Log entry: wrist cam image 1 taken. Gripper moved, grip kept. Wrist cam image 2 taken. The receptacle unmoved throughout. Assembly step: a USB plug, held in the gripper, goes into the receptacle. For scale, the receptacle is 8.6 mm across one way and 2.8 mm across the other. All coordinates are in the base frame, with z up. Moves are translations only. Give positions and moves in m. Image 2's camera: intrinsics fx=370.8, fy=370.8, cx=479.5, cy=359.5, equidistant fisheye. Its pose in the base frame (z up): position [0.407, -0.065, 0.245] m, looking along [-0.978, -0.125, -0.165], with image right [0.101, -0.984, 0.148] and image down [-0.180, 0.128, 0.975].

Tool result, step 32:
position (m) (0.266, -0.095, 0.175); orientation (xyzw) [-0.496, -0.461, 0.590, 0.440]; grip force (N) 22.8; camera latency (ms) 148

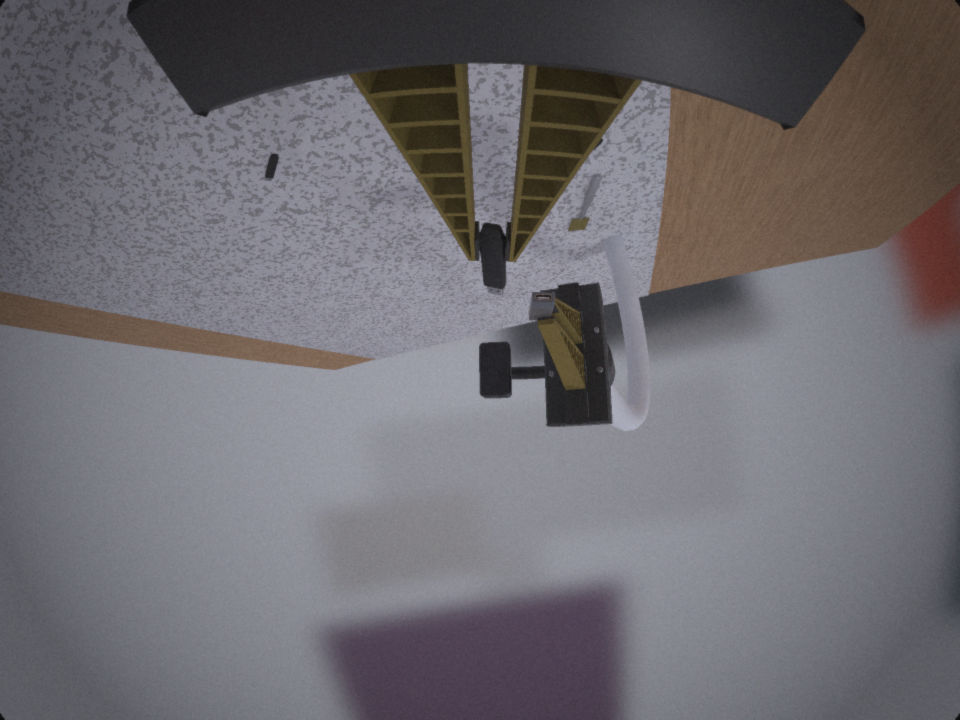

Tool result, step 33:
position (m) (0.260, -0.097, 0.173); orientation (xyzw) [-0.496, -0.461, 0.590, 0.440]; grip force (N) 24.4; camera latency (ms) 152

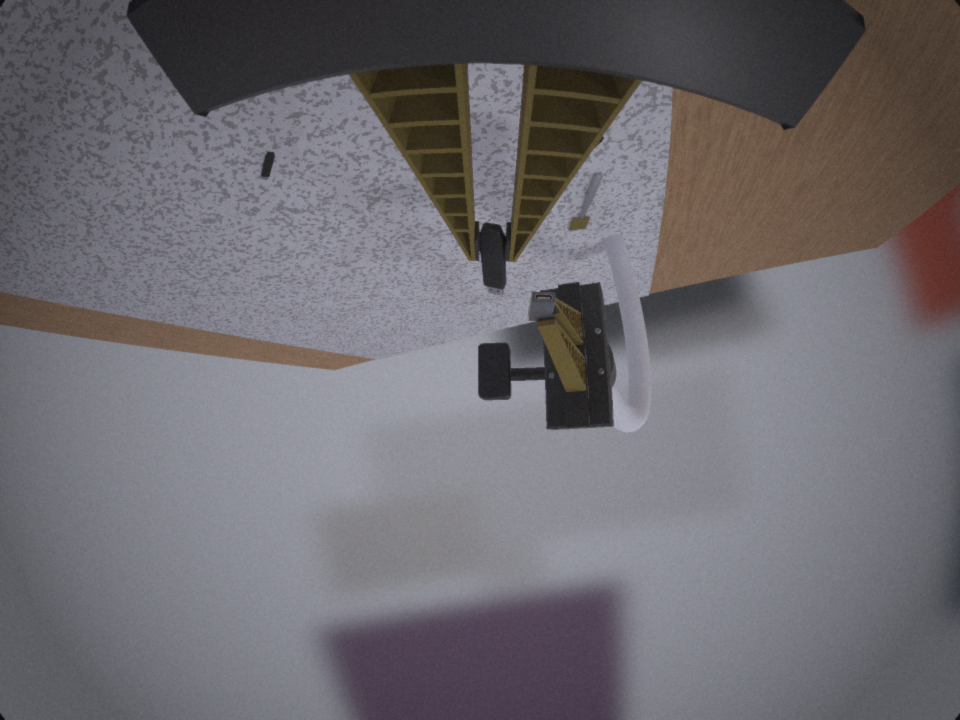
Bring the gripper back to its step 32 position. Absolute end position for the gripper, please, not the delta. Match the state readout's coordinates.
(0.266, -0.095, 0.175)
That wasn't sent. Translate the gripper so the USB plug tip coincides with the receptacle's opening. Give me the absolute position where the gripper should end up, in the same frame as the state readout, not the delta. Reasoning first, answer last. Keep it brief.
Now at (0.260, -0.097, 0.173)
Move by (0.000, -0.025, 0.005)
x: 0.260 + 0.000 = 0.260
y: -0.097 - 0.025 = -0.122
z: 0.173 + 0.005 = 0.178
=> (0.260, -0.122, 0.178)
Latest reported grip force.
24.4 N
